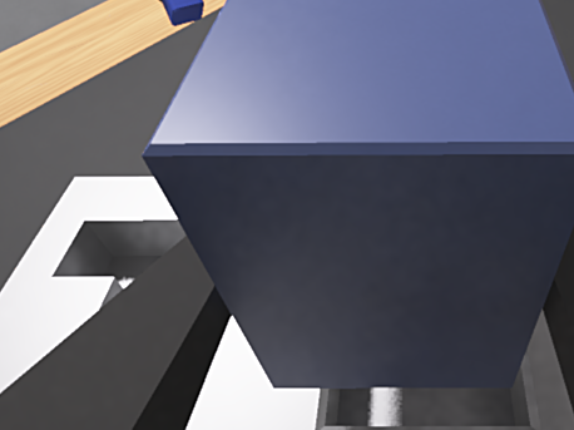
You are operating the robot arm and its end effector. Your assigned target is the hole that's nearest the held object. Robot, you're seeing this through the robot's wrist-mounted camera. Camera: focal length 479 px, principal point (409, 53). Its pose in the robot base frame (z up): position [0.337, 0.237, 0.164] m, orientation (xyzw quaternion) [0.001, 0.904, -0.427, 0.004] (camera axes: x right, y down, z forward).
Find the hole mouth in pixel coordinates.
(425, 314)
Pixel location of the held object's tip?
(395, 272)
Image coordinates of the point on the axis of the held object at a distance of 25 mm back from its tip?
(392, 216)
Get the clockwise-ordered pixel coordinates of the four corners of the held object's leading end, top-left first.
(314, 191), (480, 190), (506, 384), (279, 384)
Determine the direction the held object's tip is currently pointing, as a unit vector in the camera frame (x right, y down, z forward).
[0.01, 0.77, 0.63]
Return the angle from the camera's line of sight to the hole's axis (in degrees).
22
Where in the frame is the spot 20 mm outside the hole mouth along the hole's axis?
(426, 280)
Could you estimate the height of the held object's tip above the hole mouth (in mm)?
25.0
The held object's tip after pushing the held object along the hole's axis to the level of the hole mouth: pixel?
(397, 314)
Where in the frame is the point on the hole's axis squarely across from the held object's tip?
(426, 271)
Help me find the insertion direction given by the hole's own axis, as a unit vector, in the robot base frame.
[0.00, 0.00, -1.00]
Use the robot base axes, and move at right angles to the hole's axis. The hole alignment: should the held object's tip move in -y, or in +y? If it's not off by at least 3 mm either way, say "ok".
ok
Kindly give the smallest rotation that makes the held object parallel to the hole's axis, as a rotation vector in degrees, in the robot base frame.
[0, 0, 0]
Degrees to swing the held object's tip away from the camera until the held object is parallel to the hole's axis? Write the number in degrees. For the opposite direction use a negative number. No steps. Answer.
0
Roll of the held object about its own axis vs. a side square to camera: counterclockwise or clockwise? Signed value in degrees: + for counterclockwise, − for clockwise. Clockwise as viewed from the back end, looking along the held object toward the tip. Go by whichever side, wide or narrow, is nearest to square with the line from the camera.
-5
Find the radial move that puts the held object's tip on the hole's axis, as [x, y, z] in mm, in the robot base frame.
[-7.7, -0.2, 0.0]
